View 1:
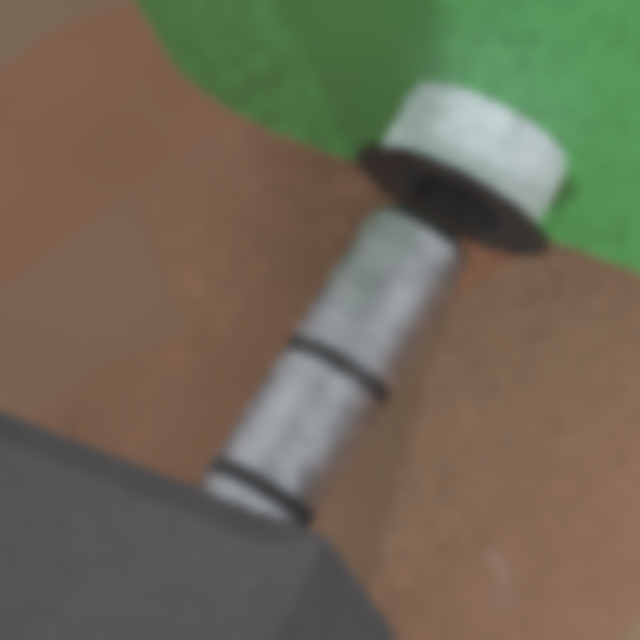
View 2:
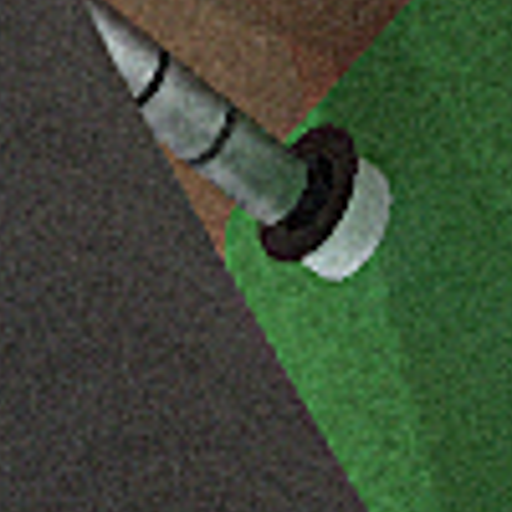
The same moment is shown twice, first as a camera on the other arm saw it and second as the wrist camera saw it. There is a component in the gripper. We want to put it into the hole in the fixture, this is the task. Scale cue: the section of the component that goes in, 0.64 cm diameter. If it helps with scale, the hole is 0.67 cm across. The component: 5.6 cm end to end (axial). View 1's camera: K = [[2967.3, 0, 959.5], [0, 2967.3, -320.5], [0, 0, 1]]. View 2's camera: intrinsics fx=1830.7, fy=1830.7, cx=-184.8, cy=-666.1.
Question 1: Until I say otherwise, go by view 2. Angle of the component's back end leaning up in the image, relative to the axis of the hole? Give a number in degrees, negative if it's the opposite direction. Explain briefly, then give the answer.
Leading end at [287, 195]
10 mm back along its center line: [199, 125]
If it were straight, that would be at [194, 131]
The difference has a component of 7.7 px up in the image
At about 12.34 px/mm, that's 7.7 / 12.34 = 0.6 mm
Its back end leans asin(0.6 / 10) = 3° that way, so its leading end points down in the image
Answer: 3

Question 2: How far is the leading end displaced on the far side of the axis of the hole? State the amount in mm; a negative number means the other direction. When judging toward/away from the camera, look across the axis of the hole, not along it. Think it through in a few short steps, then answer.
View 2: leading end at [287, 195], hole at [306, 192]
View 1: leading end at [428, 226], hole at [452, 200]
Let g be the gap along the axis, d the offset away from view 2's camera, and s the offset downward in view 2
s ≈ 1.2 mm
In view 2 it looks 1.2 mm out along the axis: 0.85 g + 0.52 d = 1.2
In view 1 it looks -0.5 mm across the axis (right is positive): 0.69 d + 0.72 s = -0.5
Solving: g = 2.6 mm, d = -2.0 mm
Answer: -2.0

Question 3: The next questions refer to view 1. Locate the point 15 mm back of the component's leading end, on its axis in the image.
[280, 462]

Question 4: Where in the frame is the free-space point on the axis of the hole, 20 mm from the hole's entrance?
[278, 521]

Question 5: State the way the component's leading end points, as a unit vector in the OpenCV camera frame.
[0.44, -0.76, 0.47]

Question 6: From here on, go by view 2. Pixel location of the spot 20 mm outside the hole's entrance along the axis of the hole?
[123, 64]

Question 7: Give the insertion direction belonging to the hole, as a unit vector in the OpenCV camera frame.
[0.80, 0.59, 0.10]

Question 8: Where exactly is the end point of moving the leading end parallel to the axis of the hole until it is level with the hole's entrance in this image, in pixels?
[311, 212]

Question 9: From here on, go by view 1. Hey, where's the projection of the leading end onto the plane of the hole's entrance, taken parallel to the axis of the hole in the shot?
[449, 186]

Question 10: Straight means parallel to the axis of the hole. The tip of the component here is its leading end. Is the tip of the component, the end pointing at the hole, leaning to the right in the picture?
Yes
